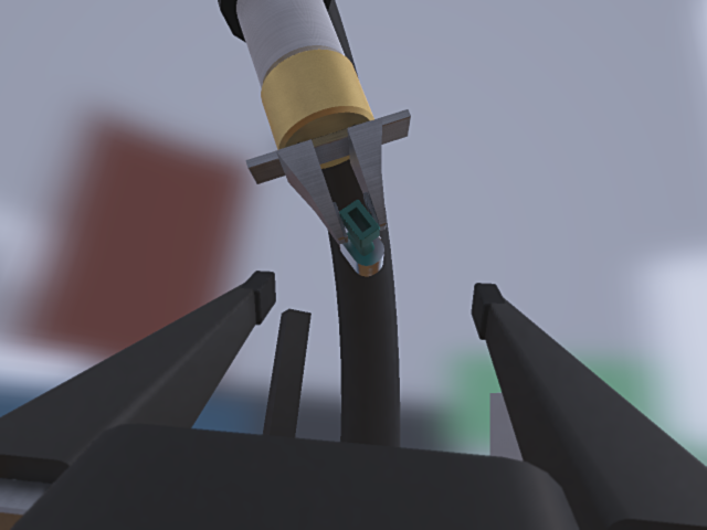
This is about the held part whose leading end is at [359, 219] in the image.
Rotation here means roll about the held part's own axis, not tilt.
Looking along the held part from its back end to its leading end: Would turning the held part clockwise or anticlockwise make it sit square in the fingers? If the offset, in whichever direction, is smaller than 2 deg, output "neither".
Anticlockwise
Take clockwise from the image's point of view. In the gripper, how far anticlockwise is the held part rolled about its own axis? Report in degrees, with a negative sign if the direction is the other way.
17
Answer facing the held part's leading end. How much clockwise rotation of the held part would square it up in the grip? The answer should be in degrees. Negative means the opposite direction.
17
